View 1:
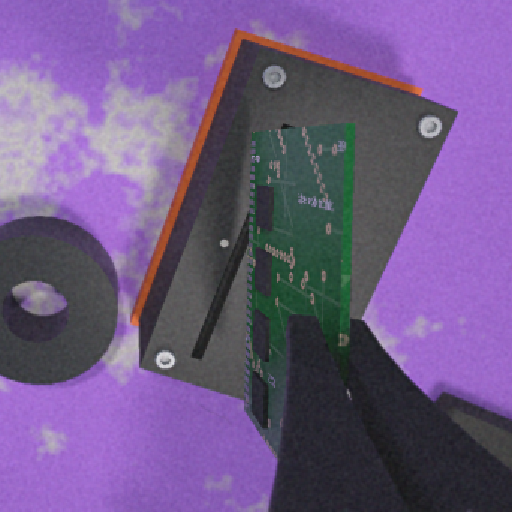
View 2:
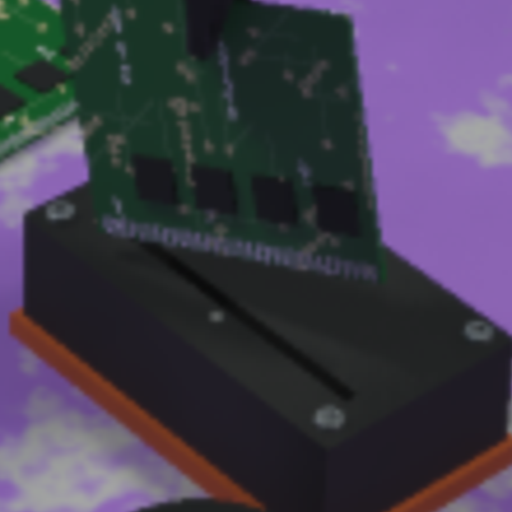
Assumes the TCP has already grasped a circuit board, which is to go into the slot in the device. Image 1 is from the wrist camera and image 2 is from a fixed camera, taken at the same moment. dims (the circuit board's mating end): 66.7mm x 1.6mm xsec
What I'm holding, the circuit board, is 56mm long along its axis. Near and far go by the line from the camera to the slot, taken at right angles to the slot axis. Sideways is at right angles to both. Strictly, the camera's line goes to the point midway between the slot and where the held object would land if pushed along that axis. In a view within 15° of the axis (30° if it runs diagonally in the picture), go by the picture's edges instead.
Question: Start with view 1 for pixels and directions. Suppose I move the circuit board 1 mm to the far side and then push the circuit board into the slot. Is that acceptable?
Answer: Not yet. That move goes the wrong way. Swing the circuit board's back end 10 degrees left and 11 degrees to the far side, pivoting on its leading end. Twist it 16 degrees clockwise, as seen from its back end. Move the circuit board 1 mm to the near side. Then guide it straight in.
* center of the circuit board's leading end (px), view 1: (250, 271)
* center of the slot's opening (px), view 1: (240, 247)
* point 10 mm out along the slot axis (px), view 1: (246, 263)
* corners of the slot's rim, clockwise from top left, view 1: (283, 123), (295, 127), (201, 360), (190, 357)
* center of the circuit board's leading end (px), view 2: (239, 256)
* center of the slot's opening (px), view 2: (234, 308)
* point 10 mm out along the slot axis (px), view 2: (235, 269)
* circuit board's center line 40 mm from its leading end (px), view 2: (210, 70)
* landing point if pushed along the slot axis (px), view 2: (237, 308)
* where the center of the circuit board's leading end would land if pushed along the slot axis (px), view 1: (241, 249)
